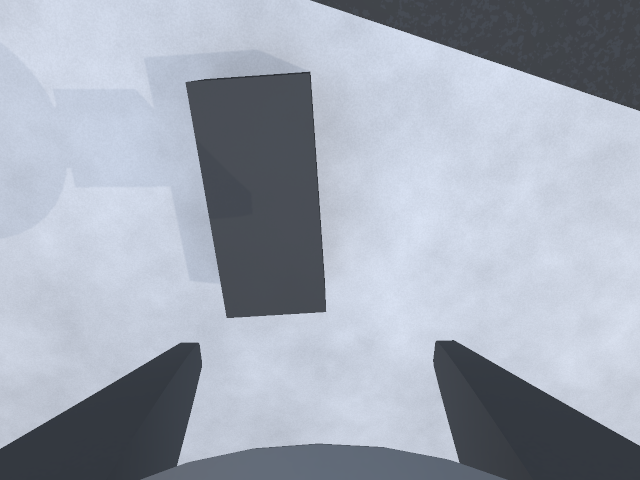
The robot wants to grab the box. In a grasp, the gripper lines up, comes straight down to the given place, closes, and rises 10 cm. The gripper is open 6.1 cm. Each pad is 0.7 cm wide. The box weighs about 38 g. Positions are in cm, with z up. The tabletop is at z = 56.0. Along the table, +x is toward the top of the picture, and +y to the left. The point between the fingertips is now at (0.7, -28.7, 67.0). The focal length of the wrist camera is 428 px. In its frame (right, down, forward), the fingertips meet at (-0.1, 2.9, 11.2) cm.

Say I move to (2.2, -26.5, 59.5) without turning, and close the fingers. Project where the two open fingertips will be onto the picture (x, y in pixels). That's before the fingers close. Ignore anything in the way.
(188, 207) and (337, 206)

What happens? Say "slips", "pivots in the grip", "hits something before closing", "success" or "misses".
misses

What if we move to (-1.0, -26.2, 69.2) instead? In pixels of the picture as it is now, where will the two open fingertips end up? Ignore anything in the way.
(77, 477) and (345, 474)

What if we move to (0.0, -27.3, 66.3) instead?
(161, 357) and (377, 355)

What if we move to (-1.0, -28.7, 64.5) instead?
(225, 348) and (409, 347)

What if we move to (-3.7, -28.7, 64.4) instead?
(232, 409) and (402, 408)

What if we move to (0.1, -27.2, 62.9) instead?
(190, 294) and (362, 292)

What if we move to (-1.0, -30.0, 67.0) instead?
(257, 405) and (478, 403)

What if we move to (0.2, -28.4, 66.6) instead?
(197, 359) and (419, 357)
